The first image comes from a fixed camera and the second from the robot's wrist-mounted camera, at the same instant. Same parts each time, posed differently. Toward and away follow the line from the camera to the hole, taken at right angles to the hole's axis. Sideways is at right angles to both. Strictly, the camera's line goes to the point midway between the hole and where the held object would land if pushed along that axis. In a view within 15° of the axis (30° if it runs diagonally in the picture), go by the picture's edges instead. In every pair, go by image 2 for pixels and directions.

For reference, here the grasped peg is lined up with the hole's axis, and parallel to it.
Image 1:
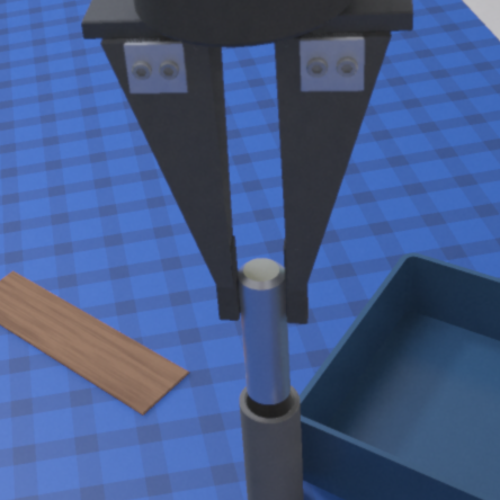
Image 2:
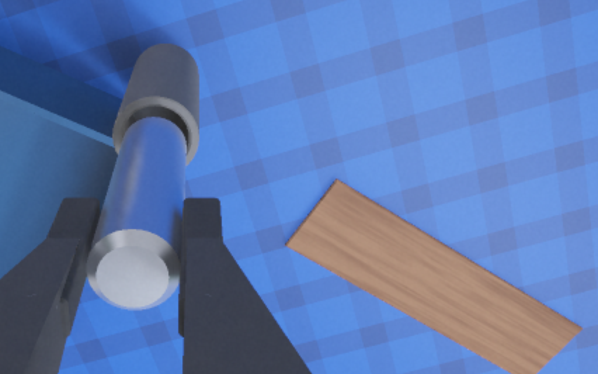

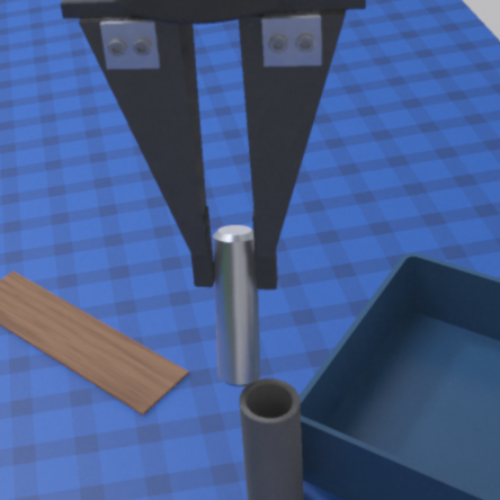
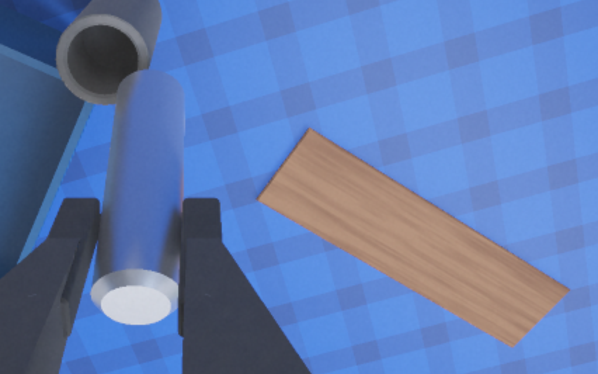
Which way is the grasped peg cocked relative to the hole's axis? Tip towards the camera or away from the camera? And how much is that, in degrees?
towards, 20°
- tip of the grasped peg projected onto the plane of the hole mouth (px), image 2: [151, 88]
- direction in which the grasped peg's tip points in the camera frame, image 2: [-0.02, -0.69, 0.72]
